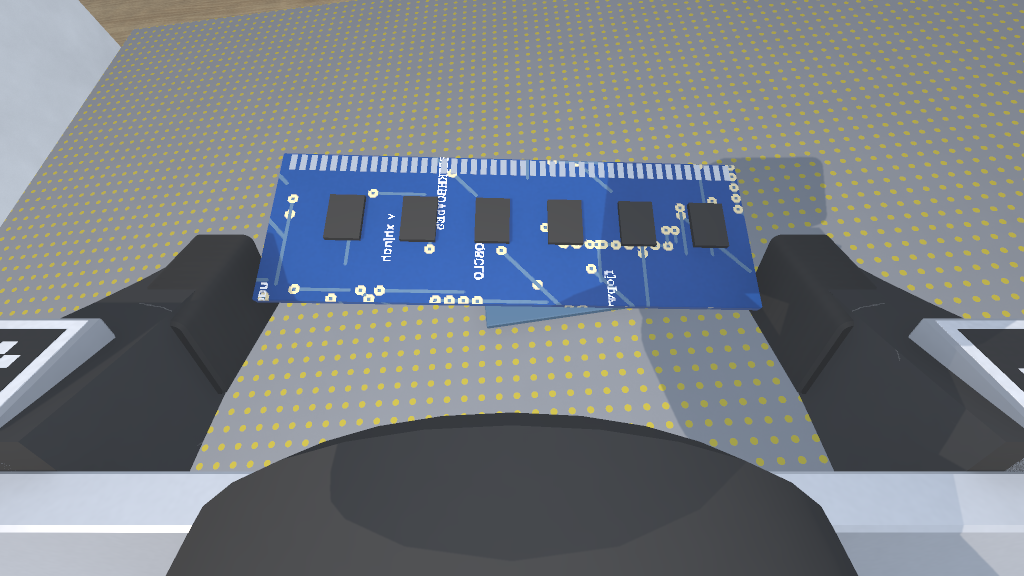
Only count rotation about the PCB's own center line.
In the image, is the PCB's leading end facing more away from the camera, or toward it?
Away

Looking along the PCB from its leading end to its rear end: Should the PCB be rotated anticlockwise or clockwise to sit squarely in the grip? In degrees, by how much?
Clockwise, 2.1 degrees
